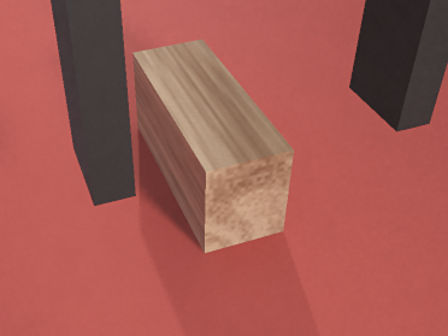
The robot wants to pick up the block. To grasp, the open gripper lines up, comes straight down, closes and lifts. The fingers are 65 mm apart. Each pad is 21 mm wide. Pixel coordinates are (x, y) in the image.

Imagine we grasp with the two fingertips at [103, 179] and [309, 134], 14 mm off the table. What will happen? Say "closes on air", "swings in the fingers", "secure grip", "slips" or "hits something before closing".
secure grip
